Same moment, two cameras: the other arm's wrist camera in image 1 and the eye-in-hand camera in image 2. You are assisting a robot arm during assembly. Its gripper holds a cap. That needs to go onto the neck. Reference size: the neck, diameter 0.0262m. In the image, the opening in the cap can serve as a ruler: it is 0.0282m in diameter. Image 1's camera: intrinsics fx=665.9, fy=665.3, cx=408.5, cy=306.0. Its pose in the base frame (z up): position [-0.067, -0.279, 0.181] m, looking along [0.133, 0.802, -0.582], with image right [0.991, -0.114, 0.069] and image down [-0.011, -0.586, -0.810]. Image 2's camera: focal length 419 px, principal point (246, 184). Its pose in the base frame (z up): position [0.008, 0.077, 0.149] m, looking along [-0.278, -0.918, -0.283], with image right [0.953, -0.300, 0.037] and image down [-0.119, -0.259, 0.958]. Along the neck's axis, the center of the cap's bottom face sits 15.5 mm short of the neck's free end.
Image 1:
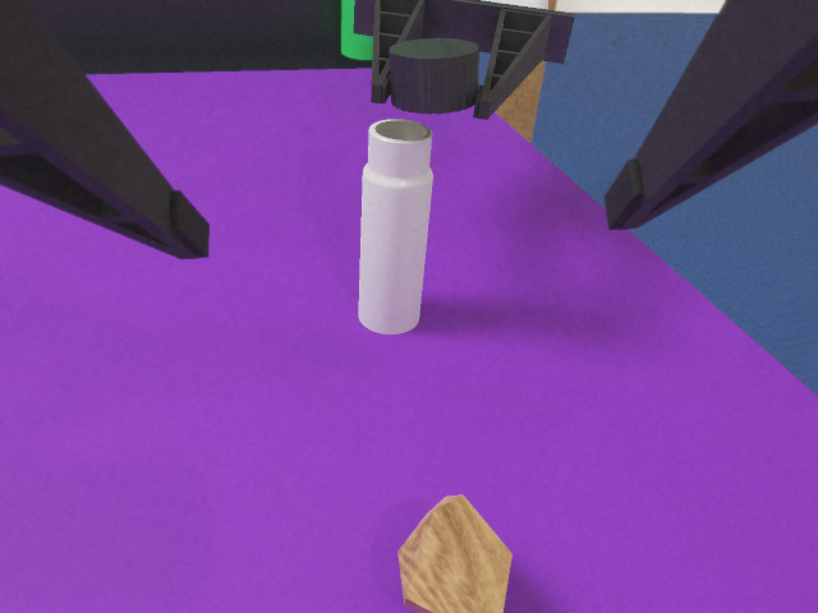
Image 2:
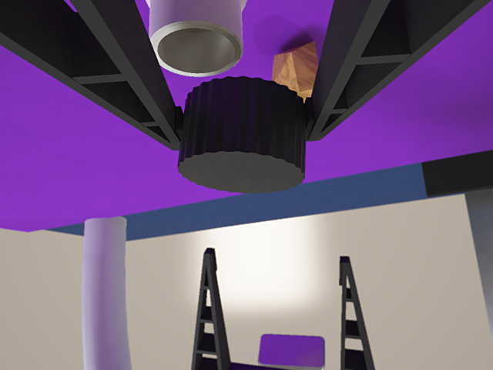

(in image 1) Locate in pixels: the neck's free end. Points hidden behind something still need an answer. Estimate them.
(400, 130)
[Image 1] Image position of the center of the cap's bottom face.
(434, 100)
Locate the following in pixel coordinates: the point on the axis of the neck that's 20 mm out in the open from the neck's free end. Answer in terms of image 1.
(404, 81)
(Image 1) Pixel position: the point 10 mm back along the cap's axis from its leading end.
(434, 74)
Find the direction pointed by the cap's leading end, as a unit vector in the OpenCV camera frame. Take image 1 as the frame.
[0.03, 0.83, 0.55]
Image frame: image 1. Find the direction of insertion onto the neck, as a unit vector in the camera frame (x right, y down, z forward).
[-0.07, 0.81, 0.58]
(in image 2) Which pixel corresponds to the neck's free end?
(196, 52)
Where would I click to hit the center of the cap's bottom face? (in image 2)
(246, 109)
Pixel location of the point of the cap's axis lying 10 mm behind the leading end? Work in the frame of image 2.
(243, 142)
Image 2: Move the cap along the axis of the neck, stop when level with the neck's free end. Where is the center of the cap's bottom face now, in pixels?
(244, 60)
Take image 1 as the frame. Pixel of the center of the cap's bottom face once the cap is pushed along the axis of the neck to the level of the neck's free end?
(430, 138)
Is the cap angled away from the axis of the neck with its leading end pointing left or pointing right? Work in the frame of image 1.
Right
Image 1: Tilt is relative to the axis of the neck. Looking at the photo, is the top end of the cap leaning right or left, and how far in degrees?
Left, 6°
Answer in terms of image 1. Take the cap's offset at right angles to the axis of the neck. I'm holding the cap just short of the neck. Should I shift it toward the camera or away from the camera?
I should shift it away from the camera.
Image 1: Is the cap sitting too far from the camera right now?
No
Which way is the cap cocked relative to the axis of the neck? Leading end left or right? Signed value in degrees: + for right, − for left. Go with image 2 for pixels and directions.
6
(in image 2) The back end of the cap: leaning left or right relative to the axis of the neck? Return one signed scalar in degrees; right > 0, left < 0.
-6
